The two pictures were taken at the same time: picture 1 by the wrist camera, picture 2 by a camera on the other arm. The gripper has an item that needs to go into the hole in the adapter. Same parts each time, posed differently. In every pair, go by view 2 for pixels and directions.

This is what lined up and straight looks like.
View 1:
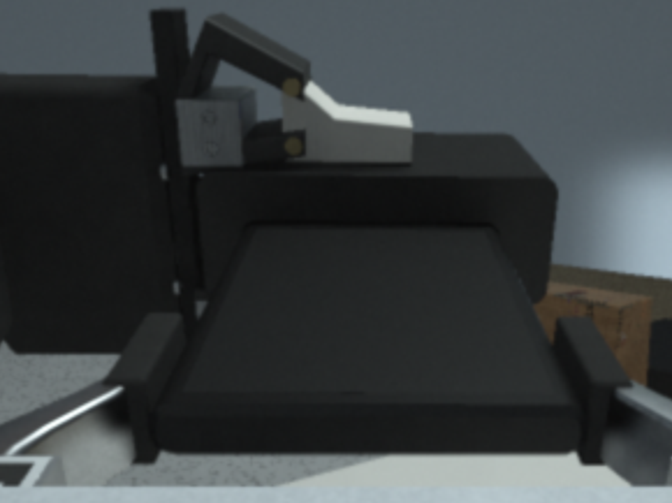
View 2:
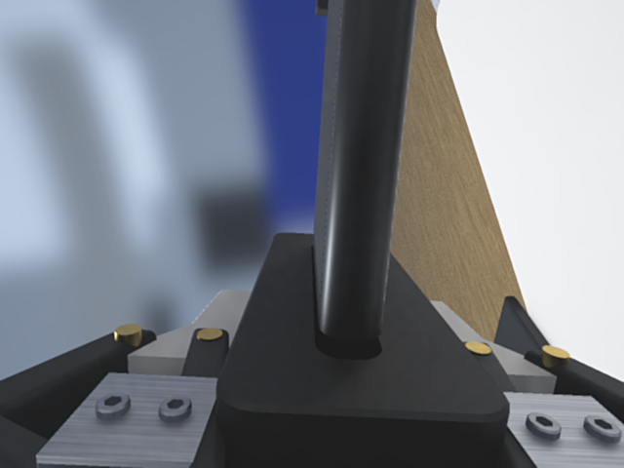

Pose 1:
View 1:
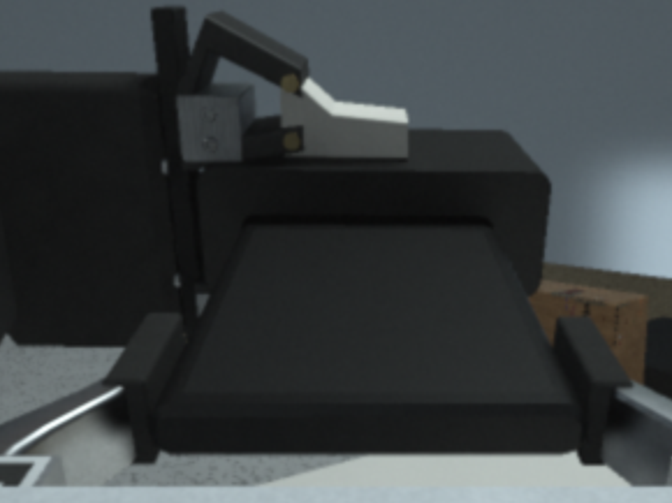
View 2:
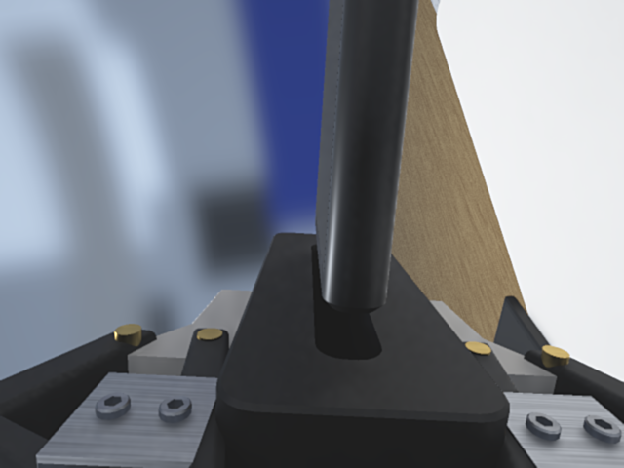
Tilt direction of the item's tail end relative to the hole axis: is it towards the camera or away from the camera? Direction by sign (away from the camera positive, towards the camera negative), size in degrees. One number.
0
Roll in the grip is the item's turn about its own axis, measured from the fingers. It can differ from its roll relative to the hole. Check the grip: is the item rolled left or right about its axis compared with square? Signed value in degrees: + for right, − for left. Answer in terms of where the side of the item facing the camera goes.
0
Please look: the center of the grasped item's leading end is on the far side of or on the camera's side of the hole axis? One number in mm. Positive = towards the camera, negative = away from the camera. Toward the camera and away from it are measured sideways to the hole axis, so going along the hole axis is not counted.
0
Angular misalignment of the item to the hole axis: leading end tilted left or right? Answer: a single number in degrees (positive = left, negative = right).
0
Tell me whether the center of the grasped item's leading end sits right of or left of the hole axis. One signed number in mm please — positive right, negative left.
0
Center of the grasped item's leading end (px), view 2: x=337, y=254
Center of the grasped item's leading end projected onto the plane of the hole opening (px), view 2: x=335, y=279

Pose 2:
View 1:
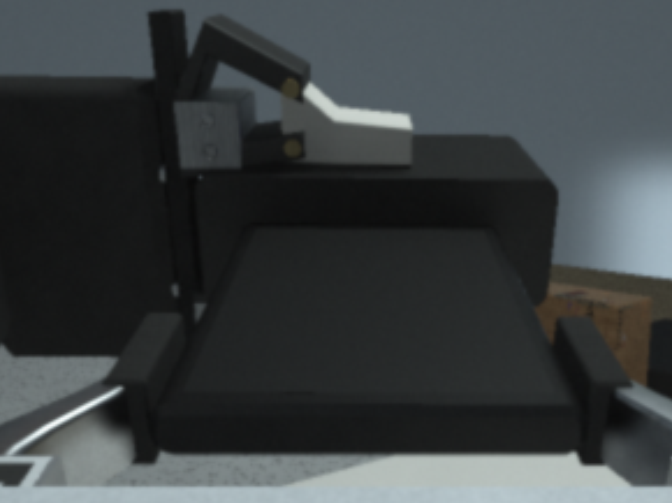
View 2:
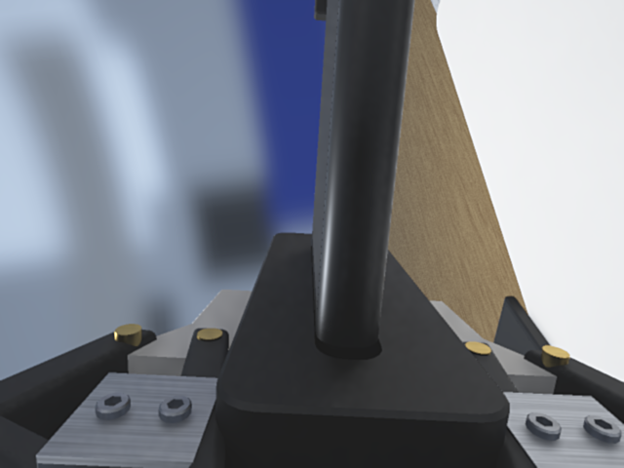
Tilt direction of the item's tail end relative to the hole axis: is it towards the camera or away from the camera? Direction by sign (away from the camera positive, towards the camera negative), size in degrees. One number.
0
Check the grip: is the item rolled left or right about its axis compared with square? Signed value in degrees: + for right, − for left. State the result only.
0
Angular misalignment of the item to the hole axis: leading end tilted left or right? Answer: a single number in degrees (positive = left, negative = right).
0
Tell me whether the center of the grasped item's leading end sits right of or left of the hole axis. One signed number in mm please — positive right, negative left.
0
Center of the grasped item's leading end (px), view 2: x=333, y=279
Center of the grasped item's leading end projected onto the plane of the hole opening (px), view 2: x=333, y=279

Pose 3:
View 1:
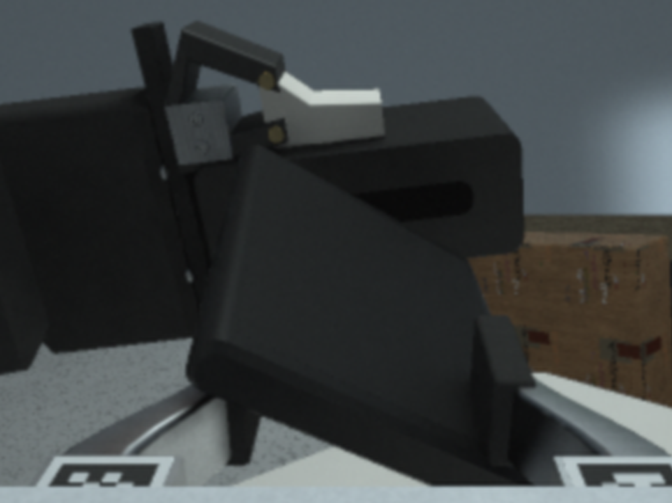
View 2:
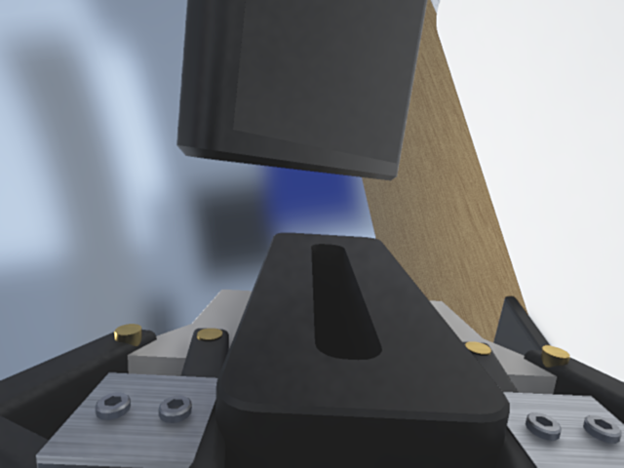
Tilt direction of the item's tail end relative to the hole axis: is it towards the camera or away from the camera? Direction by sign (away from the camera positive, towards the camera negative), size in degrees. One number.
+2
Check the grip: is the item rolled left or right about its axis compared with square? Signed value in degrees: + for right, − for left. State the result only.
-31
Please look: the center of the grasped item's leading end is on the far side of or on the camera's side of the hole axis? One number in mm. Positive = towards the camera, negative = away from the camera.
-1
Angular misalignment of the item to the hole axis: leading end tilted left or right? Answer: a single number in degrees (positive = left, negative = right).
+4
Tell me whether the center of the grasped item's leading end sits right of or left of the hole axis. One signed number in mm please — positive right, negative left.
-6
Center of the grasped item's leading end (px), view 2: x=317, y=171
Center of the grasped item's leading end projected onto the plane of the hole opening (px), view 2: x=310, y=276
